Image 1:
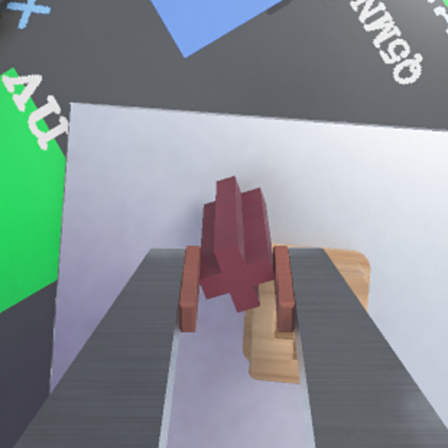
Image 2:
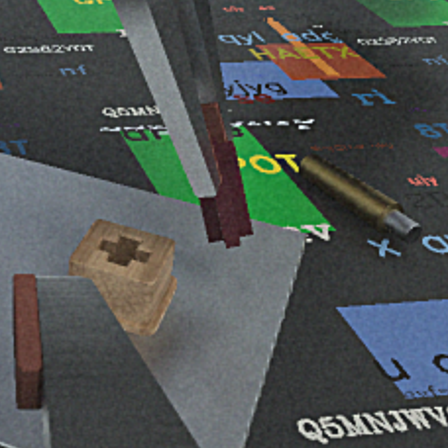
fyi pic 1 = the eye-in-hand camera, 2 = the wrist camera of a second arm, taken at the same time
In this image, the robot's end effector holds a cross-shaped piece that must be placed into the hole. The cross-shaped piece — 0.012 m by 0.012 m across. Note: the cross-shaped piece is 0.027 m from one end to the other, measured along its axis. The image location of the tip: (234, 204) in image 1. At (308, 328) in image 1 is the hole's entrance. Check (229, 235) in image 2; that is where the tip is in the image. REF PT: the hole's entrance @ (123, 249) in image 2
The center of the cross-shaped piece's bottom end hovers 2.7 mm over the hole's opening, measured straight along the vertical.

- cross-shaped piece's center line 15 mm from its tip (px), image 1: (236, 241)
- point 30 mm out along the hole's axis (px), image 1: (317, 394)
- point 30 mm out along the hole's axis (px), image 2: (135, 151)
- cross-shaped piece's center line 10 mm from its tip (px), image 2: (223, 204)
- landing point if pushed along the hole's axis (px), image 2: (228, 243)
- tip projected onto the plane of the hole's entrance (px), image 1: (235, 202)
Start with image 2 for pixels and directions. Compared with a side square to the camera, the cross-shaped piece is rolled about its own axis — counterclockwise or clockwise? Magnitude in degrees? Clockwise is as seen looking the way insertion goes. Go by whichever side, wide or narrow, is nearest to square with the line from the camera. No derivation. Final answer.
3° counterclockwise
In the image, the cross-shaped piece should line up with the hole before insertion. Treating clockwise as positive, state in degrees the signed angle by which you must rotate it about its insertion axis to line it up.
+22°
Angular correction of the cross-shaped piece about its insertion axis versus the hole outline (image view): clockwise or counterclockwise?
clockwise
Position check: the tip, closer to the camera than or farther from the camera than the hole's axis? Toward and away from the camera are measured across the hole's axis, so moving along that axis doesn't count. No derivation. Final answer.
farther
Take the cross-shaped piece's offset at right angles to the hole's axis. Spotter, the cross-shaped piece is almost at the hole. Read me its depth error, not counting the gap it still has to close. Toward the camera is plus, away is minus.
-12.1 mm
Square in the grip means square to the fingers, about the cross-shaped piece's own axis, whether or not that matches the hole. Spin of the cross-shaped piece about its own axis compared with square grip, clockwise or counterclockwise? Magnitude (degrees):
18° counterclockwise
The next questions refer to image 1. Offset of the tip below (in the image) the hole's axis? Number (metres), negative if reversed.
-0.0258
